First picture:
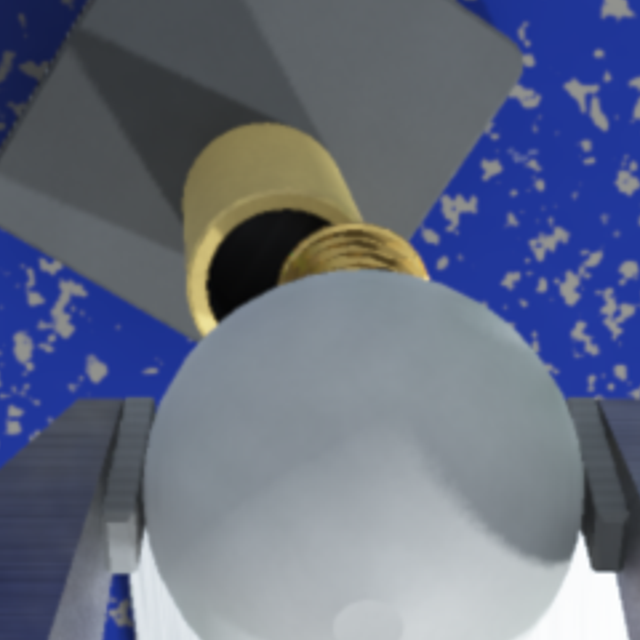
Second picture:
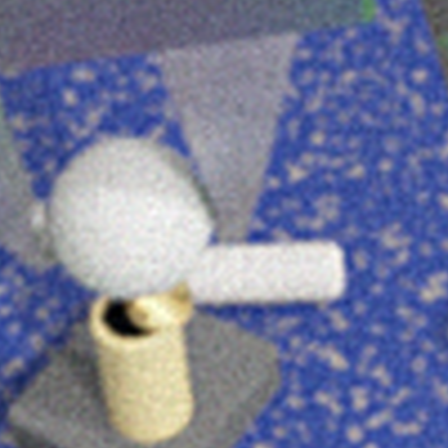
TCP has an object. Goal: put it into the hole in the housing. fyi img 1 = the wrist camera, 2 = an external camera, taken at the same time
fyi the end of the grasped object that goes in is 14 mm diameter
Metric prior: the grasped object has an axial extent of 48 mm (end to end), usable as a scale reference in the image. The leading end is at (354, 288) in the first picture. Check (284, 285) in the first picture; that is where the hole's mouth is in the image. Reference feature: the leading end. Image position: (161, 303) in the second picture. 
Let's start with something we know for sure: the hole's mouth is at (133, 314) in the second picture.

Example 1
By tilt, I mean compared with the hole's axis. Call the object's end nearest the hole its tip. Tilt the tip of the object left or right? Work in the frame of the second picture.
Left

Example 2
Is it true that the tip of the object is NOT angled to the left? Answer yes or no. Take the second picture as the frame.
yes

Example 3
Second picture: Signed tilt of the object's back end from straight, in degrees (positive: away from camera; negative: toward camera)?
-9.1°
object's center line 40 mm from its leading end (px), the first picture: (365, 551)
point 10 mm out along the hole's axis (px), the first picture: (293, 319)
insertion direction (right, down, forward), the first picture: [-0.09, -0.34, 0.93]
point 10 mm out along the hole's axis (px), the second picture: (128, 282)
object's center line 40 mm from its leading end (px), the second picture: (122, 197)
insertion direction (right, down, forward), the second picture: [0.06, 0.67, 0.74]
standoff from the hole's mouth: 3 mm
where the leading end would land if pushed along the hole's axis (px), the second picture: (163, 311)
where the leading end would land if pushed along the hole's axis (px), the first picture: (351, 280)
